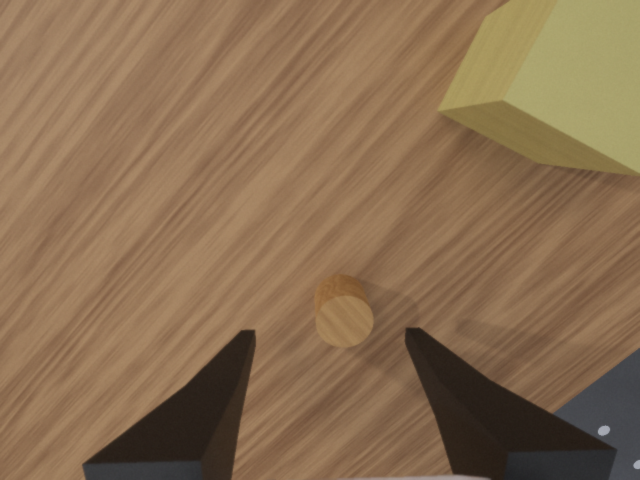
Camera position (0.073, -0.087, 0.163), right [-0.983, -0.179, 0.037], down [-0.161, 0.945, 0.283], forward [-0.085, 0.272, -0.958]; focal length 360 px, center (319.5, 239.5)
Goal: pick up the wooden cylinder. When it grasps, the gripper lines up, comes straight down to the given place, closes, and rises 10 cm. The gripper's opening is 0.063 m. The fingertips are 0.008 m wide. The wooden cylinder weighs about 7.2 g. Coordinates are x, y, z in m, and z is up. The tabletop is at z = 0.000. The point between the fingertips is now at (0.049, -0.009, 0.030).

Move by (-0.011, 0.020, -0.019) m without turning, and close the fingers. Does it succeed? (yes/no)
no

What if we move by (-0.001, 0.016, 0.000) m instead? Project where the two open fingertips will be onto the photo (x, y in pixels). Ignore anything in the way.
(254, 368) and (399, 366)

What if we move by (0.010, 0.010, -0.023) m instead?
(239, 326) and (369, 324)

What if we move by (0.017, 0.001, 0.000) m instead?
(215, 333) and (366, 330)

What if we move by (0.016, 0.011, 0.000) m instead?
(213, 353) and (362, 351)
